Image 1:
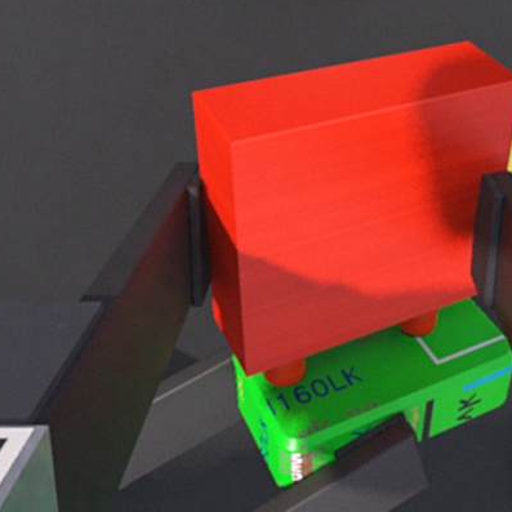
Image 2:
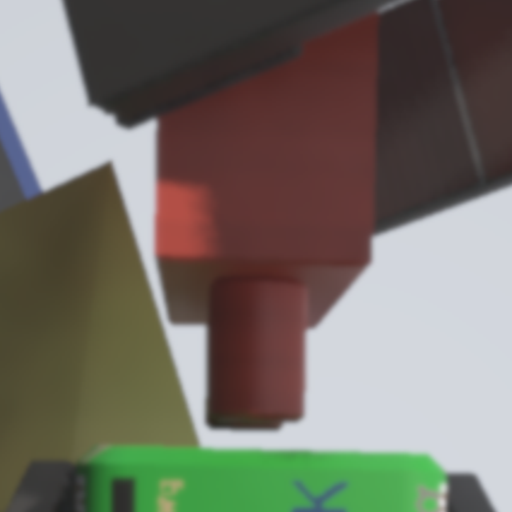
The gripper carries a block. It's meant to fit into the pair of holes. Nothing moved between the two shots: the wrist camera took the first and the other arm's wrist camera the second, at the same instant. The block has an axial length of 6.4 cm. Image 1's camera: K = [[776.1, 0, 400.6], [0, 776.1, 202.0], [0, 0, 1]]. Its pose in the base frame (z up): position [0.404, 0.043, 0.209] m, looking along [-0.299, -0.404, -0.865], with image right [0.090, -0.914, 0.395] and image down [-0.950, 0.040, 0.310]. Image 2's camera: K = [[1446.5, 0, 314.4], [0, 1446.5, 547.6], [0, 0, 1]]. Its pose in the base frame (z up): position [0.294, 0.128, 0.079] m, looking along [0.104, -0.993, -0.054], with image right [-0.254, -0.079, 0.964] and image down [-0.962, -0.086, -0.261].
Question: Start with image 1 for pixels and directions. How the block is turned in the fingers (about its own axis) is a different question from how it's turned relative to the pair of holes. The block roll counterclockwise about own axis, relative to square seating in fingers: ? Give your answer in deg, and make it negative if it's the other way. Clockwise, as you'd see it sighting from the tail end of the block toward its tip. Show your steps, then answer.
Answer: Across its tip, its midline runs from (265, 378) to (432, 317)
Square in the fingers, that would run from (258, 346) to (445, 347)
So it's rolled about 27° counterclockwise
So: +27
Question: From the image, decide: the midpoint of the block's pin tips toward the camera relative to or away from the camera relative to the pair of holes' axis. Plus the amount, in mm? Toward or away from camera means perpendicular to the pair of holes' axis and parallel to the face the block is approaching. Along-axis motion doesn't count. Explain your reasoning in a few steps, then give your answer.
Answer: Image 1: tip at (353, 346), pair of holes at (352, 346)
Image 2: tip at (249, 426), pair of holes at (225, 450)
Let g be the gap along the axis, d the offset away from image 1's camera, and s the offset to the right in image 1
s ≈ 0.0 mm
In image 1 it looks -0.2 mm out along the axis: 0.69 g + 0.73 d = -0.2
In image 2 it looks 2.5 mm out along the axis: 1.0 g - 0.01 d - 0.01 s = 2.5
Solving: g = 2.5 mm, d = -2.6 mm
So: Toward, 2.6 mm
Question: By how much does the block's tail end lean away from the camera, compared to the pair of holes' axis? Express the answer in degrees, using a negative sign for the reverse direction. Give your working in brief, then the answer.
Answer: If it were straight, the block would be seen about 43° from end-on
It's seen about 44° from end-on
Its tail end leans 44 - 43 = 1° away from the camera, so its tip points toward the camera
So: +1
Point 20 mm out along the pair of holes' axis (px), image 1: (356, 279)
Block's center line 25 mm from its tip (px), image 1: (357, 259)
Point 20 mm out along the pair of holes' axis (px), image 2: (229, 251)
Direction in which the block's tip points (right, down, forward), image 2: [-0.02, 1.00, 0.06]
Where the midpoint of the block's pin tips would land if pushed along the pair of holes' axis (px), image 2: (248, 451)
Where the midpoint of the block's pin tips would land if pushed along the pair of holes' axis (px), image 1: (352, 354)
